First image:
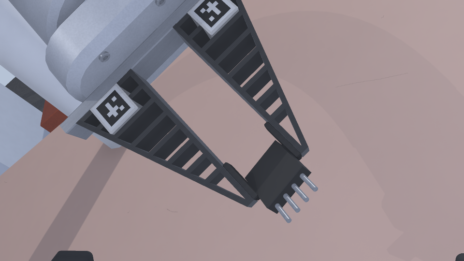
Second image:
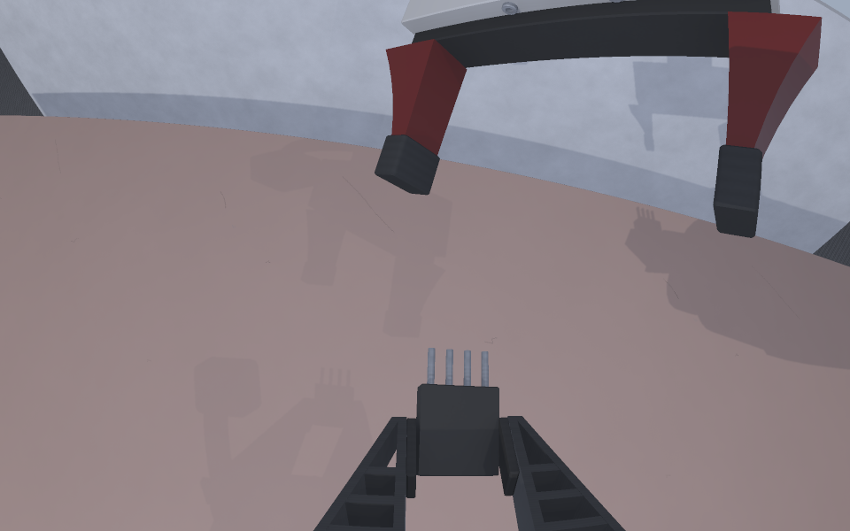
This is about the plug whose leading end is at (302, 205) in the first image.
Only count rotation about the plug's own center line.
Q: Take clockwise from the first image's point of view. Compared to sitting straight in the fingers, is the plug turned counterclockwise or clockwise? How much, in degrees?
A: Counterclockwise, 9 deg
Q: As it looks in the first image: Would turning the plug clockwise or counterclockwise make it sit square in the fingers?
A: Clockwise
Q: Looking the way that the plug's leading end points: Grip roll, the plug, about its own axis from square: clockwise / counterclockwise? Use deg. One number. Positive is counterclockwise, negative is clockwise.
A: -9
